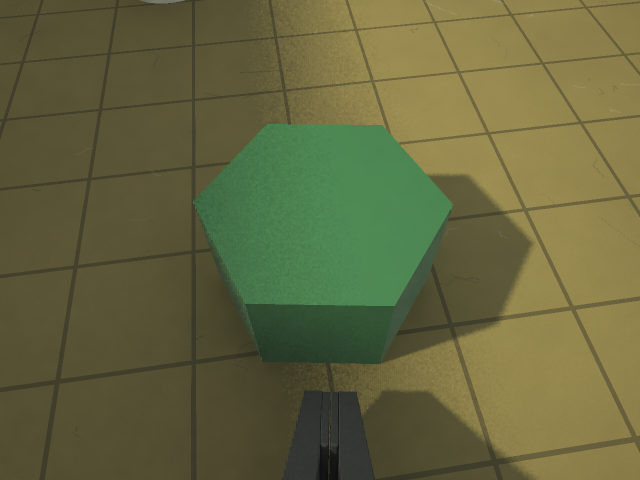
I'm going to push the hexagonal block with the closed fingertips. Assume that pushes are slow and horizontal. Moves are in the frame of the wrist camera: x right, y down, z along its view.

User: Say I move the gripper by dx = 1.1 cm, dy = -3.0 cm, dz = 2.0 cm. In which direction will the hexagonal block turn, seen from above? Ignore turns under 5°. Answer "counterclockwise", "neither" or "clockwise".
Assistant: counterclockwise
